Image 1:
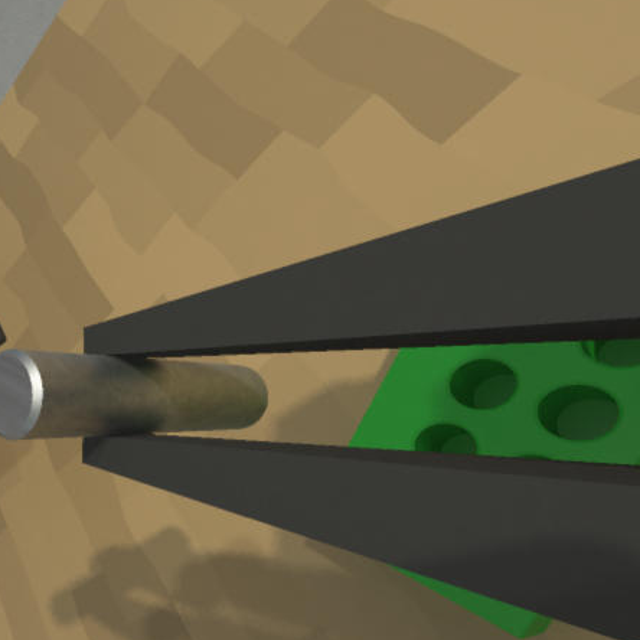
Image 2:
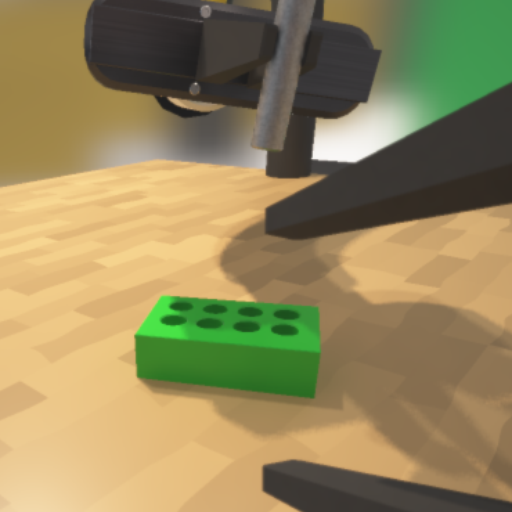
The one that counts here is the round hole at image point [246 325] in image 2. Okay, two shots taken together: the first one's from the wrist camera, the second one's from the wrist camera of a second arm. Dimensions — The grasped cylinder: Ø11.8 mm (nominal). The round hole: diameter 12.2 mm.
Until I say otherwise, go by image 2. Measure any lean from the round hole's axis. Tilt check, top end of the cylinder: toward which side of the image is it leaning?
Right

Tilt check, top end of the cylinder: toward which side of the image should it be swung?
Left

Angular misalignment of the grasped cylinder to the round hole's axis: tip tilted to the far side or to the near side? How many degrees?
3° to the near side

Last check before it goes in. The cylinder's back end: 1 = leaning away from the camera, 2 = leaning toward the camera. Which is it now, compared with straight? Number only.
1
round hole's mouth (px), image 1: (443, 447)
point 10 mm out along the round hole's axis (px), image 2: (247, 305)
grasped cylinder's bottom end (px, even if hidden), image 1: (237, 397)
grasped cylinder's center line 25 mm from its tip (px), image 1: (154, 396)
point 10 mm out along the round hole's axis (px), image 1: (429, 443)
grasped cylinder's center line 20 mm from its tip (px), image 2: (278, 88)

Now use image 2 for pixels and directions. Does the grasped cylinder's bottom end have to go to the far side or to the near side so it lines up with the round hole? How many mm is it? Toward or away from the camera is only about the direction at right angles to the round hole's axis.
9.8 mm to the far side

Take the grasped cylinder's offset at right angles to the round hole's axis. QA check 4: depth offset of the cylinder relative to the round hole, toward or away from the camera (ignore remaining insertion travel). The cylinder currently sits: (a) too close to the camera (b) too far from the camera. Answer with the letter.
a

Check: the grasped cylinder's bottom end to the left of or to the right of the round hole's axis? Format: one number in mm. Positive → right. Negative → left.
3.2

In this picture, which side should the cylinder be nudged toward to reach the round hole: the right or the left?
It should be nudged toward the left.
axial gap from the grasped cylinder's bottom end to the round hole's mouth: 76.2 mm
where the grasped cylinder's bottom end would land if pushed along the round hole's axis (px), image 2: (253, 335)
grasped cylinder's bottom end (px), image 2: (265, 149)
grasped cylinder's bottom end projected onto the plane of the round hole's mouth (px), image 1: (393, 444)

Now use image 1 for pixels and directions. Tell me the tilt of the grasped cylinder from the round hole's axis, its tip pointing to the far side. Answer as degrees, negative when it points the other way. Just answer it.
3

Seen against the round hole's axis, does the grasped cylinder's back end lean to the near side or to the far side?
near side

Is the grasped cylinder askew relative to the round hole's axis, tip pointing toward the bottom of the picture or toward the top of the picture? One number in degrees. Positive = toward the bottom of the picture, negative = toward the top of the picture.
-8
